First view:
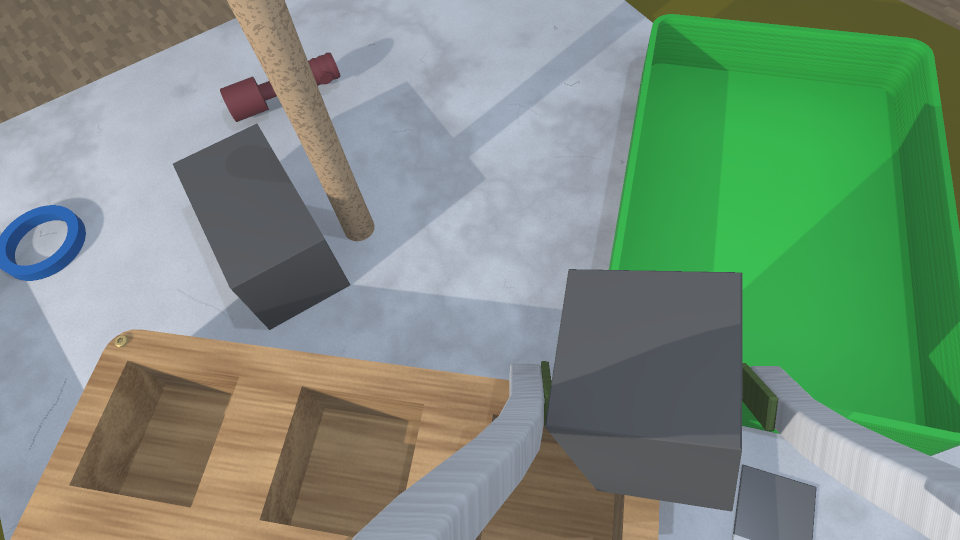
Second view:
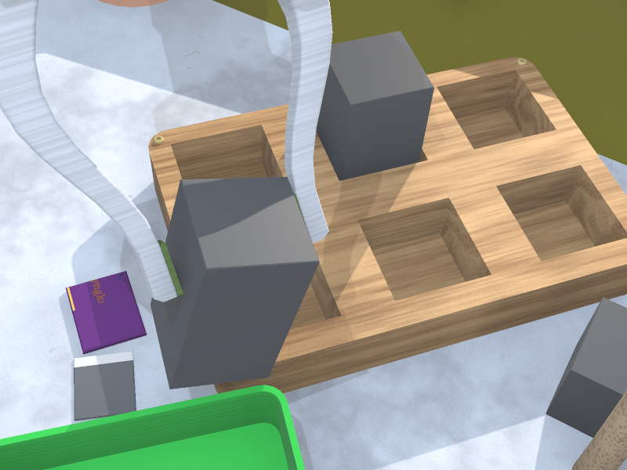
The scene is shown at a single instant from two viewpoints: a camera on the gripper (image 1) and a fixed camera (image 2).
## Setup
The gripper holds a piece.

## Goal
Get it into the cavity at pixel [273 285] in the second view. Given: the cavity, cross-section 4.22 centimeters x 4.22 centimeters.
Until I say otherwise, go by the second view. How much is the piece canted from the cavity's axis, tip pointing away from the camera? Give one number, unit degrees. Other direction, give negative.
-4.0

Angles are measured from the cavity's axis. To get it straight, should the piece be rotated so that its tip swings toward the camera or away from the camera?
Away from the camera

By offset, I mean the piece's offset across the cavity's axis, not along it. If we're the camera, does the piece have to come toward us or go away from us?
away from us

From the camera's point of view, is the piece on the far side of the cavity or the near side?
The near side

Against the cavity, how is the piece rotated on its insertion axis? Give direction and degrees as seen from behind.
Clockwise 2.1°

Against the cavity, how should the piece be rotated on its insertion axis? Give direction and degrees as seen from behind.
Anticlockwise 2.1°

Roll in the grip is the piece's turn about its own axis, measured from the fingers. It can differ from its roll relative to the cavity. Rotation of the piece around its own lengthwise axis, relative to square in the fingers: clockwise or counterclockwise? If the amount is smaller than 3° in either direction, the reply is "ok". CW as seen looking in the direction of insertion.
Clockwise

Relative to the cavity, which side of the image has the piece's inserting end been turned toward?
Left

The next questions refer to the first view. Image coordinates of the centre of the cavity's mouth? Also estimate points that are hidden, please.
[552, 493]

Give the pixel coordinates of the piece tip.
[665, 436]

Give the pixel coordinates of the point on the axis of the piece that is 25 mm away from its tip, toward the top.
[659, 411]

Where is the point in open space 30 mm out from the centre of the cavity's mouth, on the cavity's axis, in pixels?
[555, 474]

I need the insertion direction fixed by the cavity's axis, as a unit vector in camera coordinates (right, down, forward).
[0.07, 0.48, 0.87]

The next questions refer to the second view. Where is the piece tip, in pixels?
[208, 341]

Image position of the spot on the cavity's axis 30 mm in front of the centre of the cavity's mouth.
[273, 240]

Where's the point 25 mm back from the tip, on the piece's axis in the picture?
[222, 301]

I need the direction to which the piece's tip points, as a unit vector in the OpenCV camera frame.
[-0.27, 0.65, 0.71]

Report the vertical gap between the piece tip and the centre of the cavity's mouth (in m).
0.0063

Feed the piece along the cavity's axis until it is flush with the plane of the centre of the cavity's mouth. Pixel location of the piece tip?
[209, 349]

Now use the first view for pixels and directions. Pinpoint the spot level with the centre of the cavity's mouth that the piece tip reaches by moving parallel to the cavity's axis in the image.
[661, 441]
